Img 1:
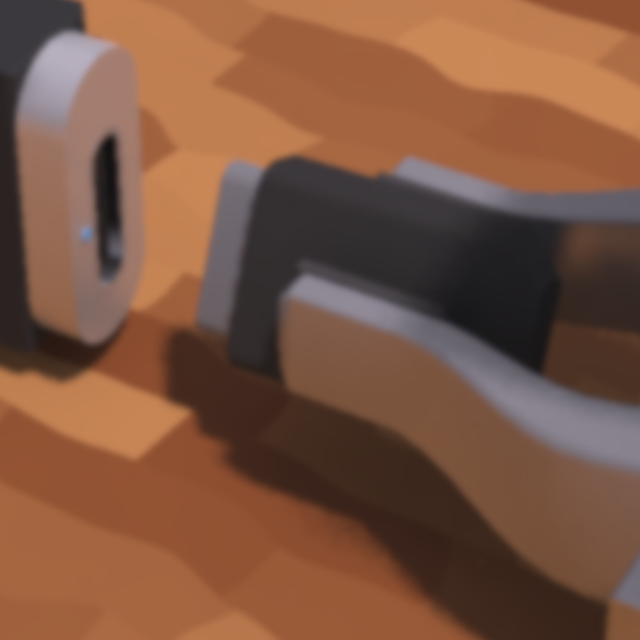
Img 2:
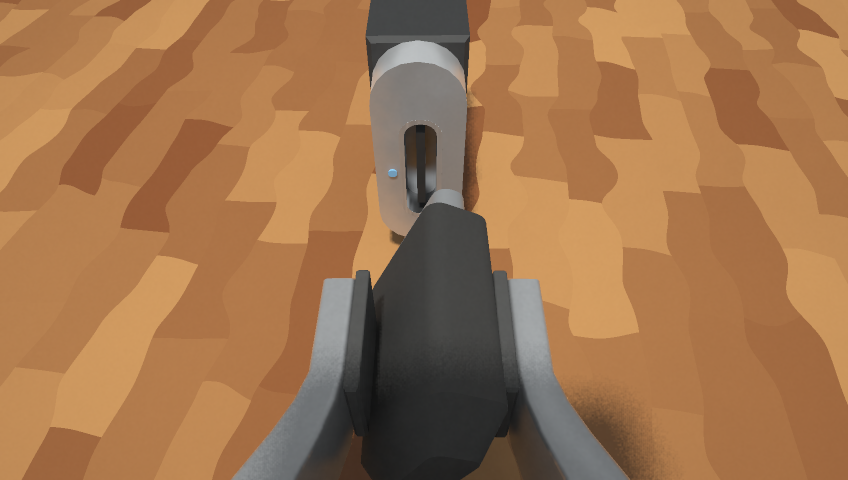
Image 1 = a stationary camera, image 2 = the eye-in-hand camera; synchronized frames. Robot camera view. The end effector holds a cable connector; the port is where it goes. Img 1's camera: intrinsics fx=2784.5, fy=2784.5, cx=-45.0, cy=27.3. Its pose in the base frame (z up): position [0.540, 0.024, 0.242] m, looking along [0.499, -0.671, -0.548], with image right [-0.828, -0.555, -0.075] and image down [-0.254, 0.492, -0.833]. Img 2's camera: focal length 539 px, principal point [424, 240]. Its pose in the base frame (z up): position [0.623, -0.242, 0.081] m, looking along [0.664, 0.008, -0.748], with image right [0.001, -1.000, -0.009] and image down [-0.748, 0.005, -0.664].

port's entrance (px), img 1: [108, 210]
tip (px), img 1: [217, 245]
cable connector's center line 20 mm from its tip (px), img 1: [347, 286]
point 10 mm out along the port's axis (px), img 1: [169, 230]
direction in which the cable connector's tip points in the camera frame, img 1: [-0.83, -0.24, 0.50]
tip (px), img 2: [425, 231]
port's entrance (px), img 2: [421, 172]
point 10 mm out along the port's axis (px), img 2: [420, 204]
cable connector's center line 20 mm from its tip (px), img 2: [426, 315]
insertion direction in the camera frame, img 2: [0.00, -0.75, 0.66]
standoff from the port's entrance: 17 mm
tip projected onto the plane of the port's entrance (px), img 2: [425, 174]
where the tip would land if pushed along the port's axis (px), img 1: [111, 210]

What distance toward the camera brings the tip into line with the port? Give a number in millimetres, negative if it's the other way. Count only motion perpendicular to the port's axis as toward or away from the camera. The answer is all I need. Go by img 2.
+1

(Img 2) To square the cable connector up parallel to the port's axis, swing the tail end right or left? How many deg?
1° left

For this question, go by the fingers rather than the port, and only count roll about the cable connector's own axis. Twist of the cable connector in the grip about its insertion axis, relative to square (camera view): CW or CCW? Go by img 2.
CW

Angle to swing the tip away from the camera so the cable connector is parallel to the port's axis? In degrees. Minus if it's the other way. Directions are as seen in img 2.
-1

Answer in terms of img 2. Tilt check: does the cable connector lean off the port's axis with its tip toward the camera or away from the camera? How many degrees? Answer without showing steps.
1° away

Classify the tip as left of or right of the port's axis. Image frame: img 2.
right

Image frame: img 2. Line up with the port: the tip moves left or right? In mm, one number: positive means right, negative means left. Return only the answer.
-1

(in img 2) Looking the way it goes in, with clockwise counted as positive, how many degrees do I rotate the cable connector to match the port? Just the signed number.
-25

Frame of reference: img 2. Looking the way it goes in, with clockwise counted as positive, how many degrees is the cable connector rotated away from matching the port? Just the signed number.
+25
